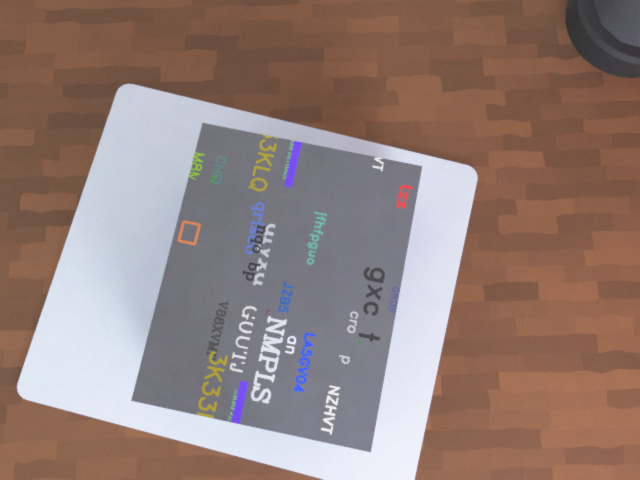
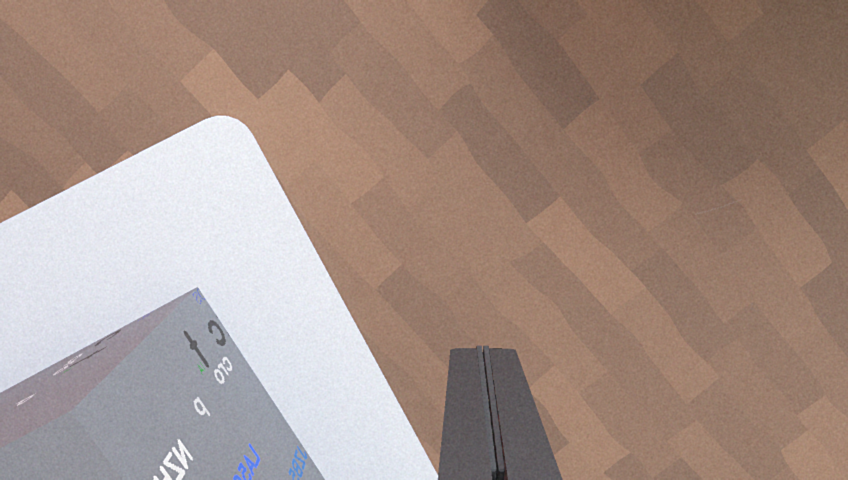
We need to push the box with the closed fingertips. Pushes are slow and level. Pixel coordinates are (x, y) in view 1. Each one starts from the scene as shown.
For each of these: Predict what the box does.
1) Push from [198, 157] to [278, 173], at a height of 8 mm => It slides, and turns clockwise by about 15° (seen from above).
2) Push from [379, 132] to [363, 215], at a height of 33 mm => It slides, and turns clockwise by about 5° (seen from above).
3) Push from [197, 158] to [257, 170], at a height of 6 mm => It slides, and turns clockwise by about 10° (seen from above).
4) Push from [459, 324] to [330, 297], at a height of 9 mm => It slides along with almost no turn.
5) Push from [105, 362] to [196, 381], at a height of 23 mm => It slides, and turns counterclockwise by about 10° (seen from above).
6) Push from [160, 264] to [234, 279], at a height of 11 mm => It slides along with almost no turn.
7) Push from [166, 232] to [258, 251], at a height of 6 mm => It slides, and turns clockwise by about 10° (seen from above).
